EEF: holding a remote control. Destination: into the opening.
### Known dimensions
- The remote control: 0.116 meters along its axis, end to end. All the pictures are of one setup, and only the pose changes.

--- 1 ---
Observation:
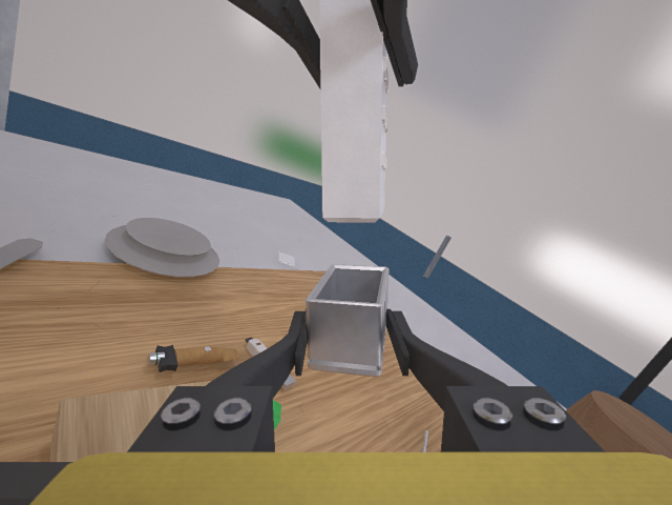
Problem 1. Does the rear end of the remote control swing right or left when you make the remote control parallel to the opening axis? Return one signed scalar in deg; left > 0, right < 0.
0
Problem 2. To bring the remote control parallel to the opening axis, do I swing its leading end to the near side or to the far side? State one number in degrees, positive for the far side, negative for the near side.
+3
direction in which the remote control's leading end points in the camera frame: [0.01, 0.98, 0.19]
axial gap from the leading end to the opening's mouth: 22 mm

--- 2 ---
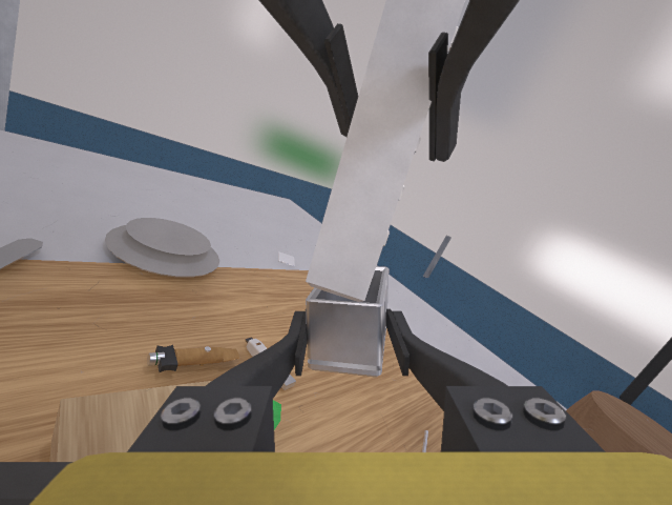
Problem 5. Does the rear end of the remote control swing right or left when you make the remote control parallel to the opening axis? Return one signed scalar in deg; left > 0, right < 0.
+17
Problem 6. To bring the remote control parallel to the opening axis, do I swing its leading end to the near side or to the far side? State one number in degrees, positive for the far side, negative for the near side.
+1
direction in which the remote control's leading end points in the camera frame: [-0.28, 0.93, 0.23]
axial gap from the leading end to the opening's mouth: 5 mm

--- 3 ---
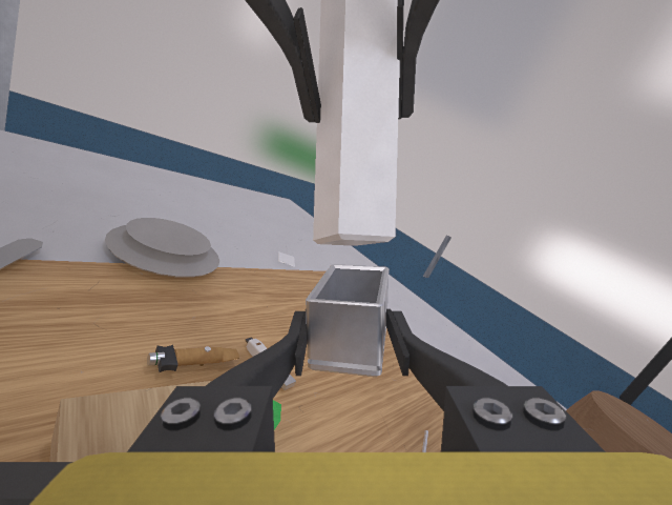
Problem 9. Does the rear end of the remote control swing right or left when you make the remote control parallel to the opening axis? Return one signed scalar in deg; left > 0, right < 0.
+1
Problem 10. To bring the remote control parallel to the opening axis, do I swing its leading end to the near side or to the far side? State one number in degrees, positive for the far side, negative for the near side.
+16
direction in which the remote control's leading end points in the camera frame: [-0.03, 1.00, -0.03]
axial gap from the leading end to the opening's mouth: 15 mm

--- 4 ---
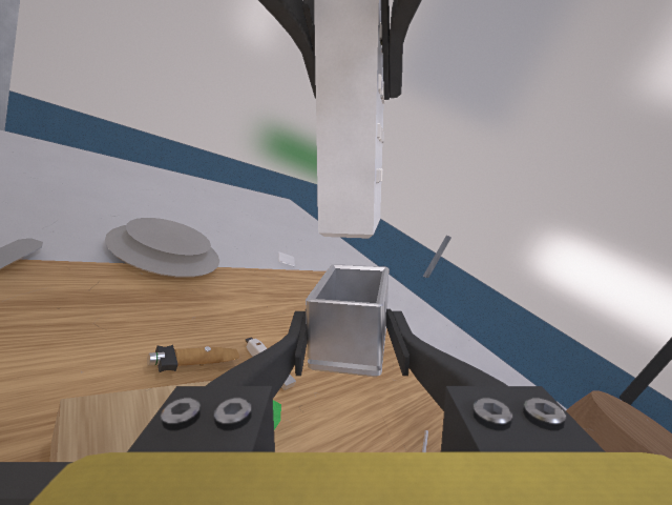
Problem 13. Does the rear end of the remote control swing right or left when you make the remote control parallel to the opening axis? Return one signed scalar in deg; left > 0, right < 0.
0
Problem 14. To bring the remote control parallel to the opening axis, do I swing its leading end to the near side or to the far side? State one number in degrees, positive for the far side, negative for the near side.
0
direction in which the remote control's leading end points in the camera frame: [0.00, 0.97, 0.25]
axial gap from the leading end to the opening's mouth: 18 mm

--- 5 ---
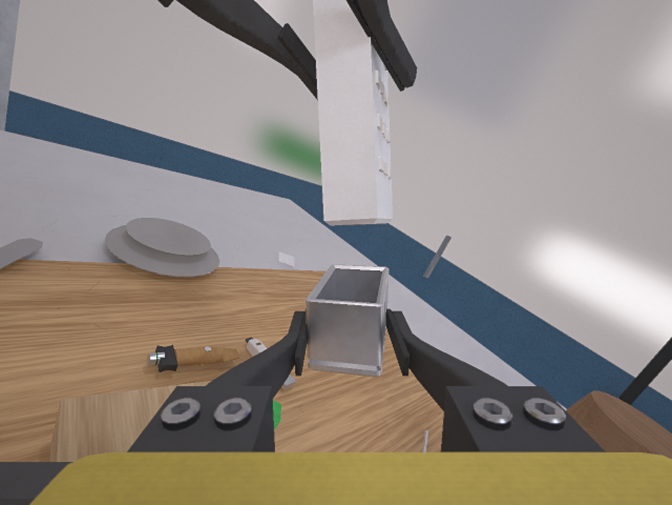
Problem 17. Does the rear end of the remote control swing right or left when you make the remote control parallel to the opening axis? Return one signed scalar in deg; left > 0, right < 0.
-3
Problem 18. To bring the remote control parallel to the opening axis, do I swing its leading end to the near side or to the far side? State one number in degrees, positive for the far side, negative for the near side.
+10
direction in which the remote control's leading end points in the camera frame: [0.05, 1.00, 0.07]
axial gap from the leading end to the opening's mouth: 19 mm

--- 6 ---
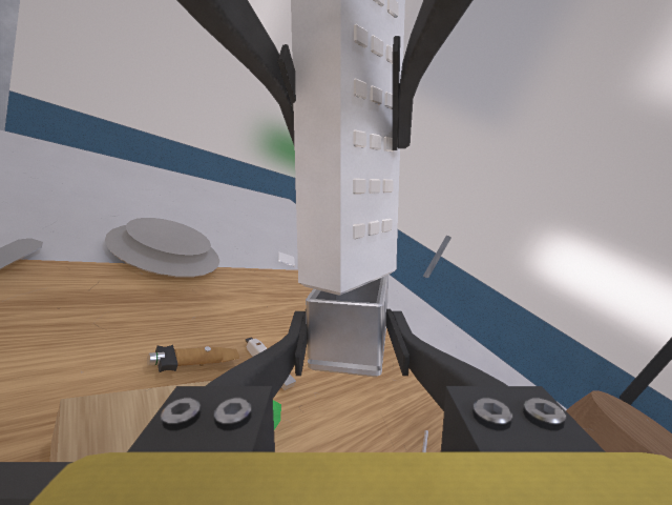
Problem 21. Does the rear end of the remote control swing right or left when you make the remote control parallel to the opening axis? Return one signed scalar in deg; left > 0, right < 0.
0
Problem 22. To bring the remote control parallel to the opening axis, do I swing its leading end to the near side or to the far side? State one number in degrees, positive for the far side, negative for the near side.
+3
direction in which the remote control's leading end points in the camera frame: [0.00, 0.98, 0.20]
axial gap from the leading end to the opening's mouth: 3 mm

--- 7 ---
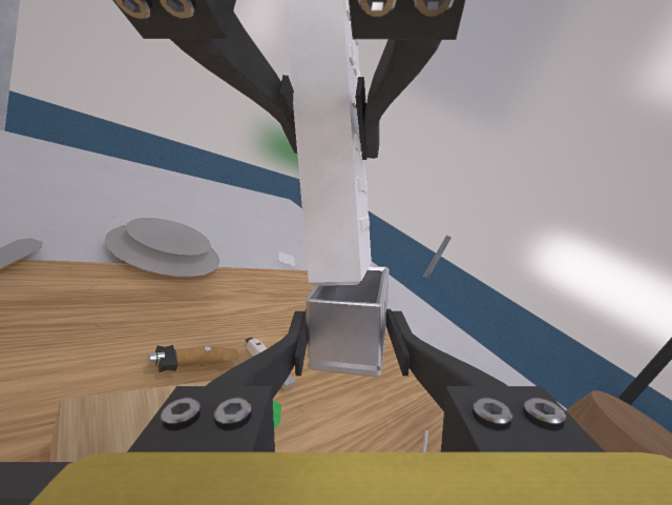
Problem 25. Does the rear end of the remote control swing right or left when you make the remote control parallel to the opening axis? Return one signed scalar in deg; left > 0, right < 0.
-4
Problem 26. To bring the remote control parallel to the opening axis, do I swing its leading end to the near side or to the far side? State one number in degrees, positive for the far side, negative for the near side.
+7
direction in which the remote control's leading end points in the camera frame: [0.07, 0.99, 0.13]
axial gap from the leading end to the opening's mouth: 2 mm

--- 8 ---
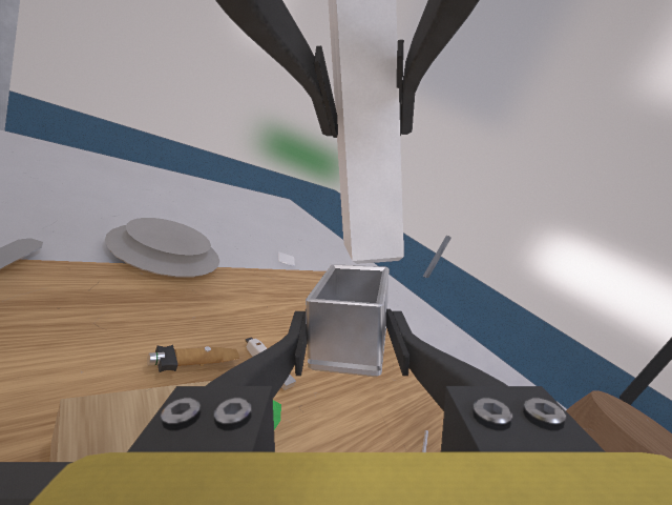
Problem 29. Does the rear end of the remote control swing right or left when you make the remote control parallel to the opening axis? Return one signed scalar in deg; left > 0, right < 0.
-4
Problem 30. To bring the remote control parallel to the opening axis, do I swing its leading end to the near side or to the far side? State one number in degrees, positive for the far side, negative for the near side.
+3
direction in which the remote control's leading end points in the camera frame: [0.07, 0.98, 0.19]
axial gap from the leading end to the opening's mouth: 8 mm
